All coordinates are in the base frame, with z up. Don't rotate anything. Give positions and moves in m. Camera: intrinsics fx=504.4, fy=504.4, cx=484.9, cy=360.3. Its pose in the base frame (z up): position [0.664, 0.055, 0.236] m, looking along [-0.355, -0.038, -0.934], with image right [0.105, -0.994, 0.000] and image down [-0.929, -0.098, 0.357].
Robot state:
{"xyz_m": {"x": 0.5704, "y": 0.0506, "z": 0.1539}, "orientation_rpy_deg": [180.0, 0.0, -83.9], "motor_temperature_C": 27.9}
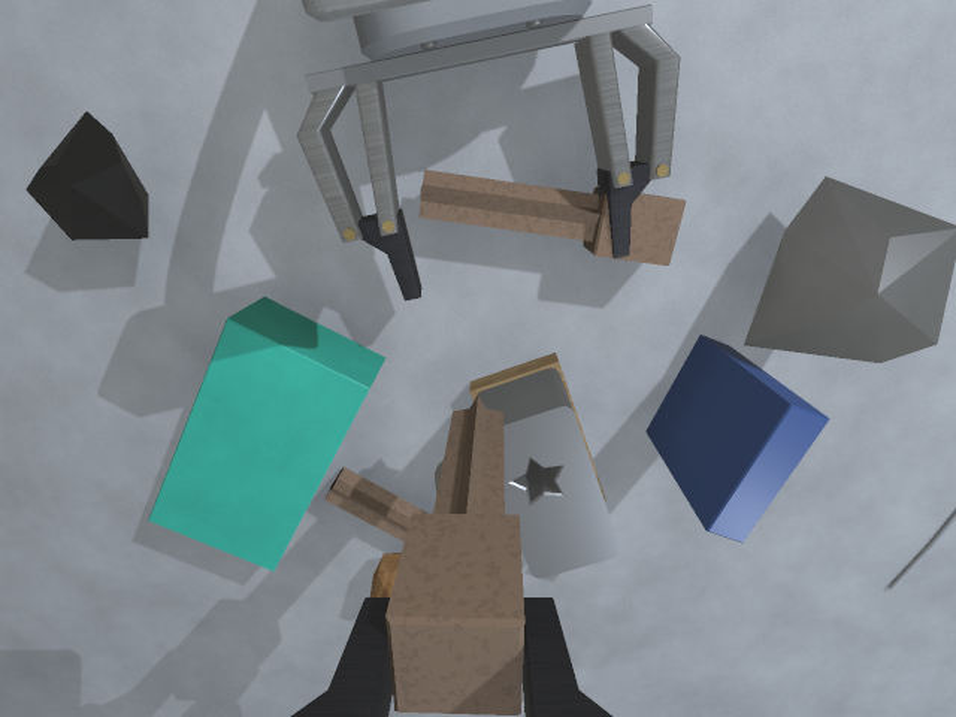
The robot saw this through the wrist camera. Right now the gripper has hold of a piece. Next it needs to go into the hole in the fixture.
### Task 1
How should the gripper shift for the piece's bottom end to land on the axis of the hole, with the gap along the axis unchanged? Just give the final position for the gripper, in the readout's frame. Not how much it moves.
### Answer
{"x": 0.5410, "y": 0.0217, "z": 0.1539}
